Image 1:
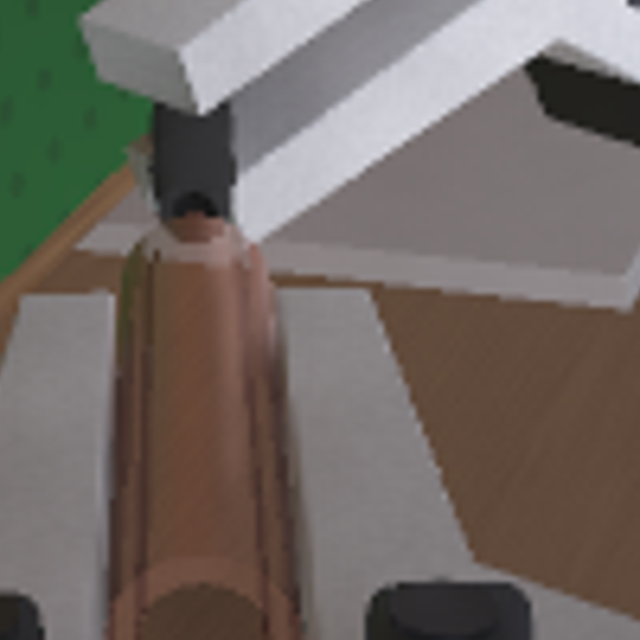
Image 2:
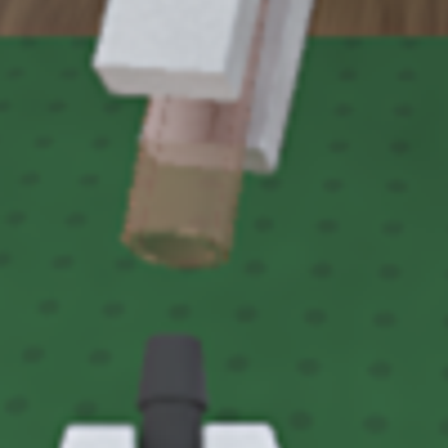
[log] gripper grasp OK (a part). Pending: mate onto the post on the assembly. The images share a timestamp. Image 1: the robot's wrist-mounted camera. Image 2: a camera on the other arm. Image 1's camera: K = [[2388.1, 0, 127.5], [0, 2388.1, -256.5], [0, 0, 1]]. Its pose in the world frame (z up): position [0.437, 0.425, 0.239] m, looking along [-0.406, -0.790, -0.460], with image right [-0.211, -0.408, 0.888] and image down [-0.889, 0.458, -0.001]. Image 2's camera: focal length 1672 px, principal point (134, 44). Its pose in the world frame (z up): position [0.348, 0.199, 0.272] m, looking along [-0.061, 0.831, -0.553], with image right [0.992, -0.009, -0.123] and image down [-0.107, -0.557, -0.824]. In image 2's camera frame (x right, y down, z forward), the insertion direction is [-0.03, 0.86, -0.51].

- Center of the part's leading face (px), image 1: (196, 283)
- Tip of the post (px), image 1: (194, 213)
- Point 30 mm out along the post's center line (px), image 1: (201, 482)
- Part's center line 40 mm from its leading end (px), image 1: (202, 617)
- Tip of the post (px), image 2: (173, 342)
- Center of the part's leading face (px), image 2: (175, 250)
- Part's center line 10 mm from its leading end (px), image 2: (192, 152)
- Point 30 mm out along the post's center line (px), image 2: (179, 51)
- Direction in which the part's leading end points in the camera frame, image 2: [-0.17, 0.87, -0.47]
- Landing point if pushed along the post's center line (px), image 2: (173, 342)
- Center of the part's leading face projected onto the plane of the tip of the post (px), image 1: (194, 213)
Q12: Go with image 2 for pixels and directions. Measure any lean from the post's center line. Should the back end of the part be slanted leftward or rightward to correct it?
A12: It should be slanted leftward.
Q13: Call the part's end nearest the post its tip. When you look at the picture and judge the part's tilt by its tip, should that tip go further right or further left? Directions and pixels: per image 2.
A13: The tip should go further right.
